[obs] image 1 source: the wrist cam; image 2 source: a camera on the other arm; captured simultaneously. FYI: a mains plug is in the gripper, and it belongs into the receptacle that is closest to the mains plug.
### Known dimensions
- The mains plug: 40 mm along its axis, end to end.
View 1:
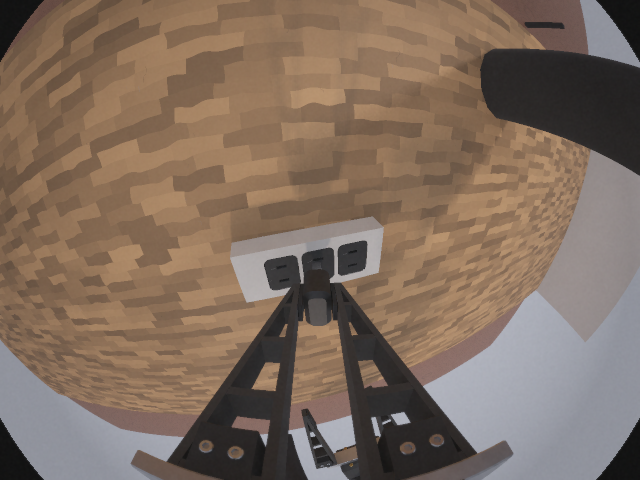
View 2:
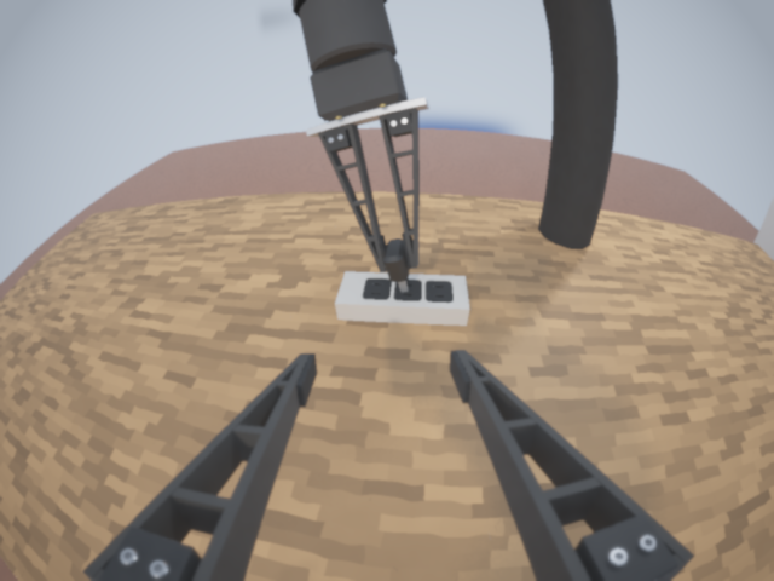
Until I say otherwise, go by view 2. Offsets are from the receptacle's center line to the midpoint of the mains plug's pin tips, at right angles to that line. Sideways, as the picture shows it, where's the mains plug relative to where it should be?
Too far left
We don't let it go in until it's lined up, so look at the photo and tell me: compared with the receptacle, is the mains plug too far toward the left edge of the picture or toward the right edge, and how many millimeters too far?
Toward the left edge, 2 mm
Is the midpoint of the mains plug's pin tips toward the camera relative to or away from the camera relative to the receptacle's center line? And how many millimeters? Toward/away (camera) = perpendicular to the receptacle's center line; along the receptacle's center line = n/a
0 mm
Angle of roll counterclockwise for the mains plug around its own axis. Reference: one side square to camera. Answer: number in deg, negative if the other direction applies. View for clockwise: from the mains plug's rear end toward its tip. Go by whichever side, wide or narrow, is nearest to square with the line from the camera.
-14
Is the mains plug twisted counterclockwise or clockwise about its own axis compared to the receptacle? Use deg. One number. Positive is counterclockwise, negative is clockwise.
-1
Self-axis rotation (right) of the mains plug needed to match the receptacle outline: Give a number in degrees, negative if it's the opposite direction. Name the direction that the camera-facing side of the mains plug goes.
+1
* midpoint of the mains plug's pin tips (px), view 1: (316, 269)
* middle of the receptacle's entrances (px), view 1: (318, 266)
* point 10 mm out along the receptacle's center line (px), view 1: (322, 275)
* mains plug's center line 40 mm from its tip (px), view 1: (318, 313)
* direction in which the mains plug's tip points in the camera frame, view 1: [-0.03, -0.54, 0.84]
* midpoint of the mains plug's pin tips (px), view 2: (405, 286)
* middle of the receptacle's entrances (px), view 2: (408, 289)
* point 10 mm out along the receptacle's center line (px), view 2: (408, 280)
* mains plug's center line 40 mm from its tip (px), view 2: (393, 247)
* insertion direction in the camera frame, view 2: [0.03, 0.77, 0.64]
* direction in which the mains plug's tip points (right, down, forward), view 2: [0.27, 0.76, 0.60]
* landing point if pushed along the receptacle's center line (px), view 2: (405, 289)
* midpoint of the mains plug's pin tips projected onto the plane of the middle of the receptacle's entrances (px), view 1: (315, 267)
